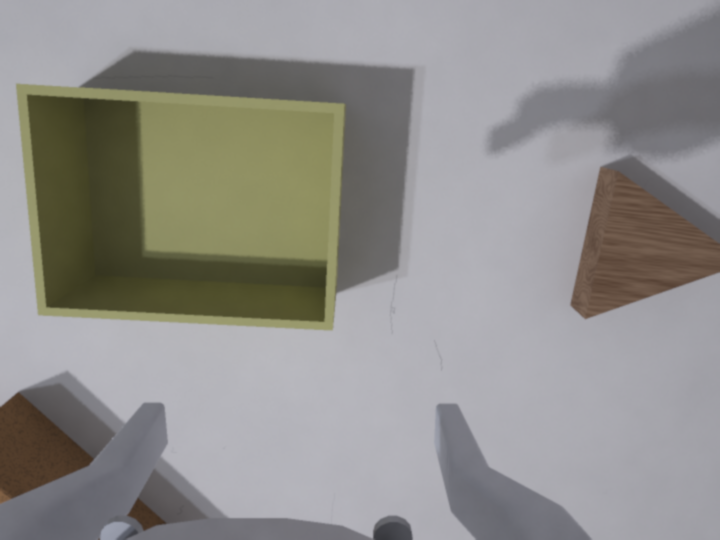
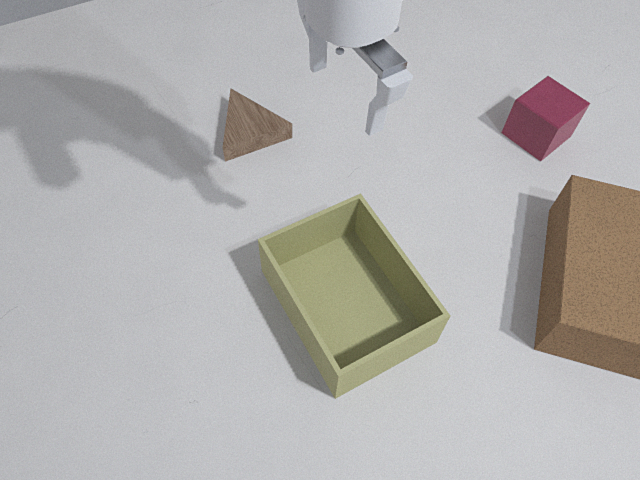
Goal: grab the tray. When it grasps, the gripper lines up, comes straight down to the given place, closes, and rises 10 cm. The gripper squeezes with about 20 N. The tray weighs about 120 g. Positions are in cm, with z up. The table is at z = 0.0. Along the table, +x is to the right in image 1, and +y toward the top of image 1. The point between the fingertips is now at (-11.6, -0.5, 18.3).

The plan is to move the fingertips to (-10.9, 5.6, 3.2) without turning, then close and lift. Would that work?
Yes

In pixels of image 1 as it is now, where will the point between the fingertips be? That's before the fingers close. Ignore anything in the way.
(340, 128)

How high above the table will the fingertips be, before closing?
3.2 cm

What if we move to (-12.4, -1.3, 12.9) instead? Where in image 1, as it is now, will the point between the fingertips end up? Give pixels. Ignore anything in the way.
(290, 358)

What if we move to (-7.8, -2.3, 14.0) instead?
(436, 403)

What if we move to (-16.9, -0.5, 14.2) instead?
(134, 353)

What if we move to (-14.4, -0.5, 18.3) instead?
(179, 425)

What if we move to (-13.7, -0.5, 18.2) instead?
(207, 424)

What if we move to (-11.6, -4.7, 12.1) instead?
(319, 439)

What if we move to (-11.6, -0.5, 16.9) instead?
(305, 397)
